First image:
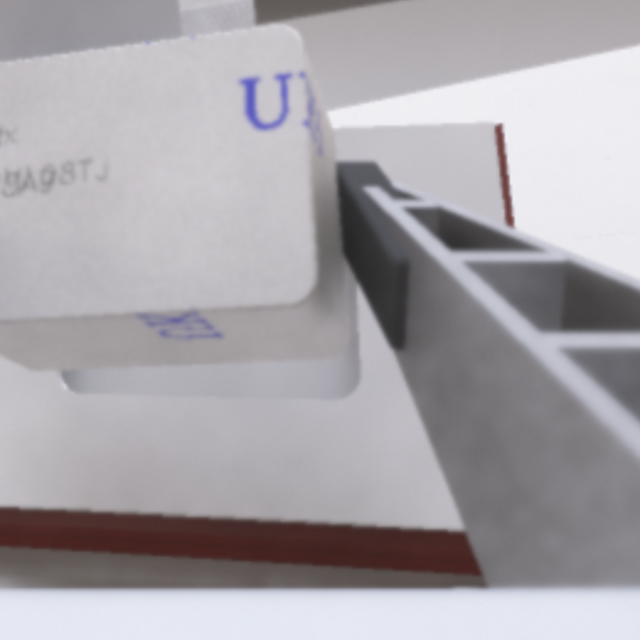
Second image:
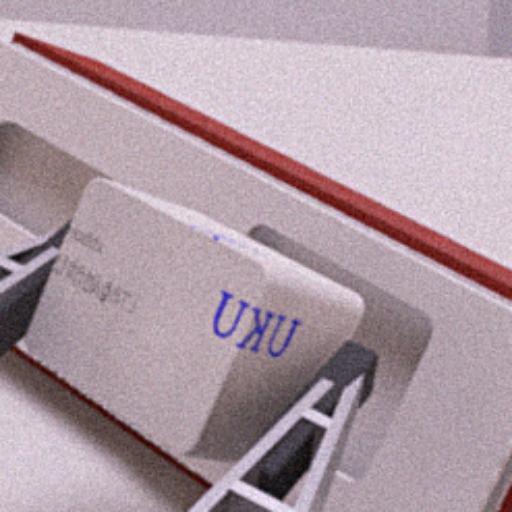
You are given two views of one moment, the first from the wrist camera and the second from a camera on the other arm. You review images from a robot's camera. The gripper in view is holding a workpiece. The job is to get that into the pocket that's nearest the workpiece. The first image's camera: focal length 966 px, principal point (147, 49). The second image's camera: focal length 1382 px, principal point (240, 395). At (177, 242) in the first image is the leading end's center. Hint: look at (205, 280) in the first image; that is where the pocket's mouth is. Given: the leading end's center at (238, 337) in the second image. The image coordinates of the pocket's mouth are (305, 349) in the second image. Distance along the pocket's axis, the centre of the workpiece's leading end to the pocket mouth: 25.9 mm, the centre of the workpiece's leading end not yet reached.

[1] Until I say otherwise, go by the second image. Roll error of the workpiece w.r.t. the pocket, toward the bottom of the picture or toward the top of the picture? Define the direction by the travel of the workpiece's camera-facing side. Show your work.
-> Across its leading end, its midline runs from (201, 420) to (276, 252)
Matched to the pocket, that would run from (199, 418) to (279, 253)
So it's rolled about 2° toward the top of the picture
Final answer: Up
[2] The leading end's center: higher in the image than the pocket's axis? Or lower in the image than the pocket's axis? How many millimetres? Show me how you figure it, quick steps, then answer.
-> Leading end at (238, 337), pocket at (305, 349)
Gap along the axis ≈ 25.9 mm
Pushed straight in, it lands at (306, 345)
Its miss has a component of 4.0 px toward the top of the picture
Scale that way ≈ 4.46 px/mm
Offset = 4.0 / 4.46 = 0.9 mm
Final answer: 0.9 mm higher
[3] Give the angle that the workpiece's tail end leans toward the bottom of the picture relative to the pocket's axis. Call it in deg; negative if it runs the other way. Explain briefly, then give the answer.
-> Leading end at (238, 337)
30 mm back along its center line: (142, 312)
If it were straight, that would be at (147, 326)
The difference has a component of 14.0 px toward the top of the picture
At about 5.22 px/mm, that's 14.0 / 5.22 = 2.7 mm
Its tail end leans asin(2.7 / 30) = 5° that way, so its leading end points toward the bottom of the picture
Final answer: -5
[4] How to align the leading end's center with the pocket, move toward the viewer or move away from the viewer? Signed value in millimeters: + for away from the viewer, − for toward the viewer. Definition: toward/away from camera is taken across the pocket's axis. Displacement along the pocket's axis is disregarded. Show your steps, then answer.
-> The second image: leading end at (238, 337), pocket at (305, 349)
The first image: leading end at (177, 242), pocket at (205, 280)
Let g be the gap along the axis, d the offset away from the second image's camera, and s the offset downward in the second image
s ≈ -0.9 mm
In the second image it looks 14.0 mm out along the axis: 0.55 g + 0.84 d = 14.0
In the first image it looks 0.5 mm across the axis (right is positive): -0.94 d - 0.34 s = 0.5
Solving: g = 25.8 mm, d = -0.2 mm
Final answer: 0.2
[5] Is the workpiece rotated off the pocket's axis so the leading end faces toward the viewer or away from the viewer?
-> Toward
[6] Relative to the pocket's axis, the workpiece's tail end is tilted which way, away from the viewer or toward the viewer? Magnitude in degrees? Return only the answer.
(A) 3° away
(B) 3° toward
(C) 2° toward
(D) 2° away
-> A
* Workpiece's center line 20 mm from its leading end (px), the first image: (139, 200)
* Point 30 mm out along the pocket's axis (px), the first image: (173, 241)
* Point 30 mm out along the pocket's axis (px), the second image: (226, 340)
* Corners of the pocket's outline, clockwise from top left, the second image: (253, 218), (440, 320), (359, 488), (185, 374)
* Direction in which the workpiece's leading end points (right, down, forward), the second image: [0.61, 0.13, 0.78]
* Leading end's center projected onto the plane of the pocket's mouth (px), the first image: (204, 275)
